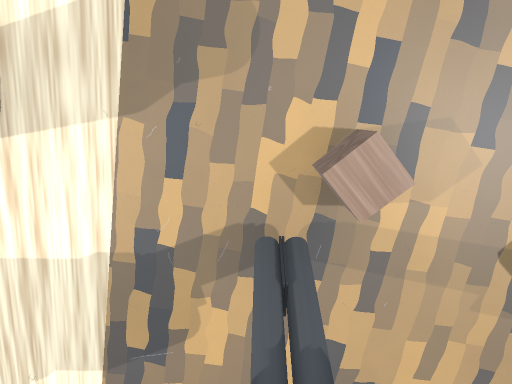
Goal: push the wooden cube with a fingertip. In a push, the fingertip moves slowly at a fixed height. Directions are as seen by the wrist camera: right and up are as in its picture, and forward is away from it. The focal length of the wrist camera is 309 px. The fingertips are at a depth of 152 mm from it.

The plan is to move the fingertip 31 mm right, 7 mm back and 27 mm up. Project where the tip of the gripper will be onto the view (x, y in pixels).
[347, 197]

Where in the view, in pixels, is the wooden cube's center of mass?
[359, 173]

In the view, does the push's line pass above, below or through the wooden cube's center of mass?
Below it

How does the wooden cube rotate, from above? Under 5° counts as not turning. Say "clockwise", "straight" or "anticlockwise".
anticlockwise
